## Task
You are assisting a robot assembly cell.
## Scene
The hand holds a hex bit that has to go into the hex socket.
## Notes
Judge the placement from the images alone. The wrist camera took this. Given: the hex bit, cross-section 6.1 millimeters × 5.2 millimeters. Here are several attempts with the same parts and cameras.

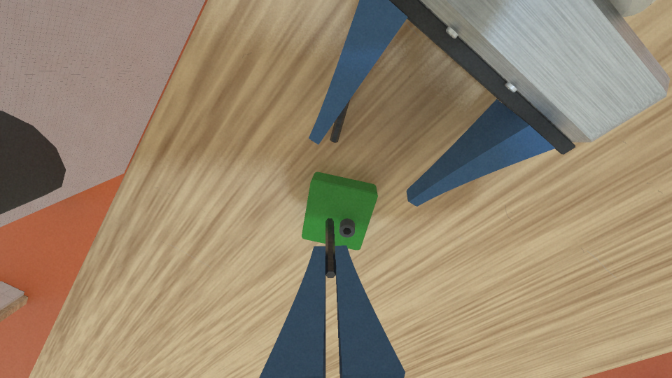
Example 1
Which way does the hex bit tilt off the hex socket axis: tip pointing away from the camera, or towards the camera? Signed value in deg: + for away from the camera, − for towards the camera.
2
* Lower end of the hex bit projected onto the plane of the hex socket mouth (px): (329, 220)

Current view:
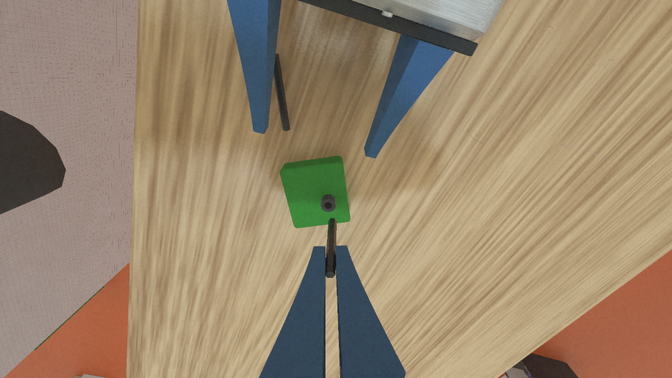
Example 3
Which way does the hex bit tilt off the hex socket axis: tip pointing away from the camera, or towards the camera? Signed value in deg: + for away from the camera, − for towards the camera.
0
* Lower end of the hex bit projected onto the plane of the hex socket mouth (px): (332, 208)

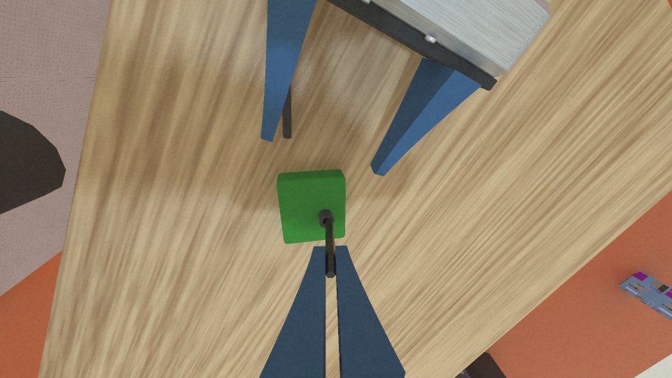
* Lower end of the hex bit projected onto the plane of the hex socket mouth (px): (329, 218)
